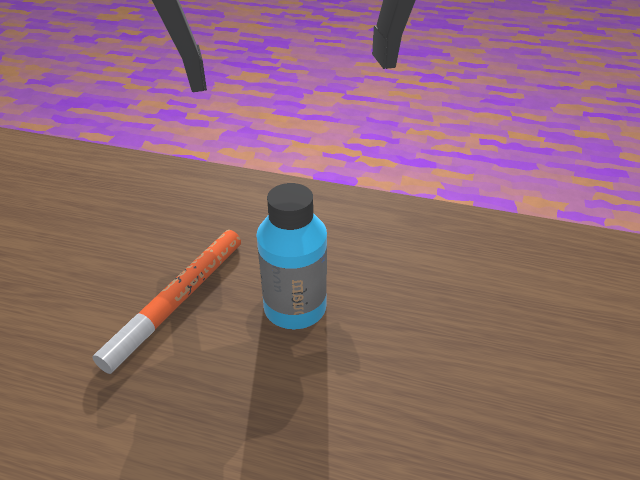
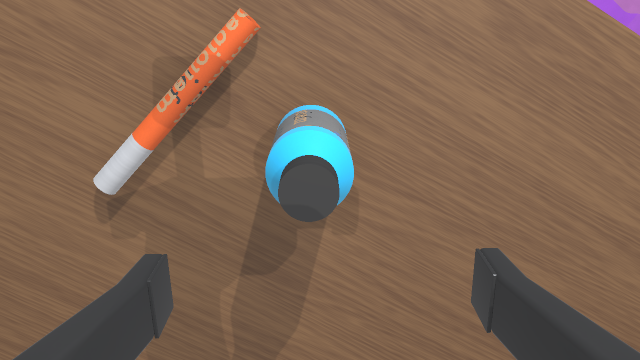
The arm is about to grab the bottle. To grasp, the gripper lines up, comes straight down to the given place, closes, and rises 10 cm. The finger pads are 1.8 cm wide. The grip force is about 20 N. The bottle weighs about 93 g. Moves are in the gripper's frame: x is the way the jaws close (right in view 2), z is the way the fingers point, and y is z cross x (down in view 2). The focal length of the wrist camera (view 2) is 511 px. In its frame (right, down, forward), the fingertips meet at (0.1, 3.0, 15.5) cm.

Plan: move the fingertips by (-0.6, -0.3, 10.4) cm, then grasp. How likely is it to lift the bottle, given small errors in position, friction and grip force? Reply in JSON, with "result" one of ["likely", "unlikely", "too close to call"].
{"result": "likely"}
